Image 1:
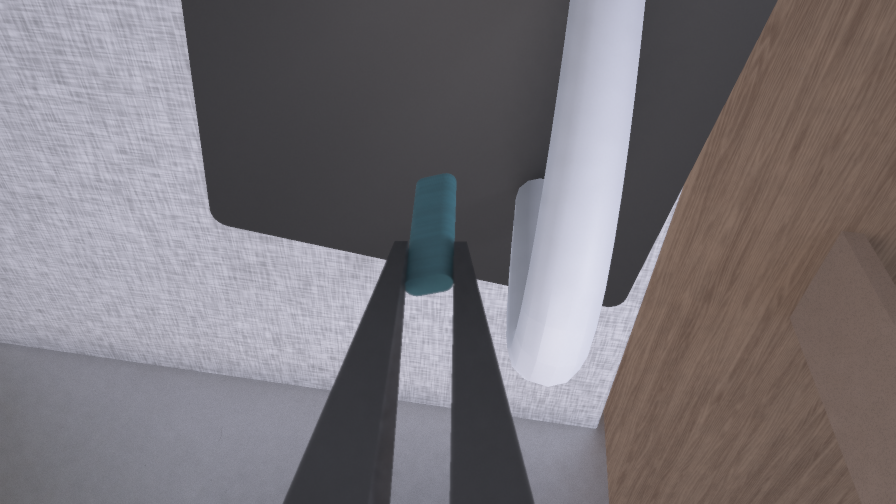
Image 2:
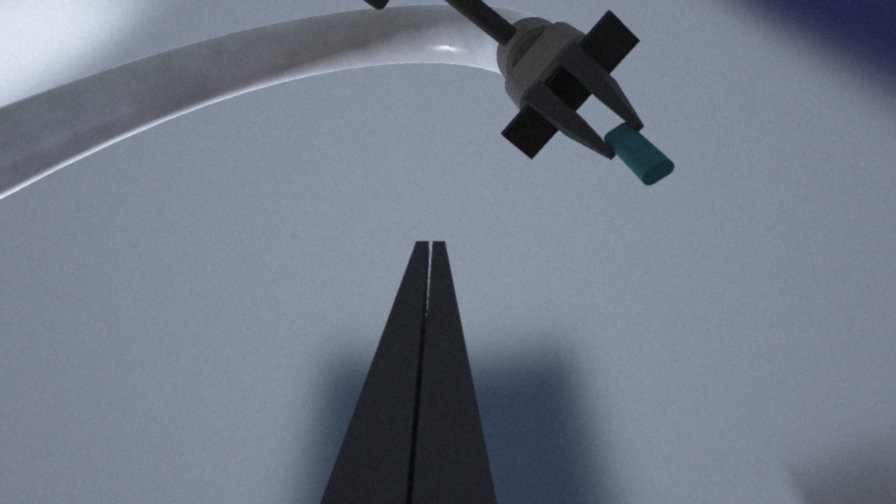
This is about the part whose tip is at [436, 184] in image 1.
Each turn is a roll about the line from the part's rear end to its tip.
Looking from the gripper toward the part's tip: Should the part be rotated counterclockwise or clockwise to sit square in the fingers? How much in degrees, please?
15° clockwise
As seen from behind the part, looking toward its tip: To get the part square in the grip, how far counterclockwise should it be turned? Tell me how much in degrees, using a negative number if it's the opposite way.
-15
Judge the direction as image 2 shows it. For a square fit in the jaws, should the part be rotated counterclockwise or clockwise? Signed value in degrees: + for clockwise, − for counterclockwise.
-15
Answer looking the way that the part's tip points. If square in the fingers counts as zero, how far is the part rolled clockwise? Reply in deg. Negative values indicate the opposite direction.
-15
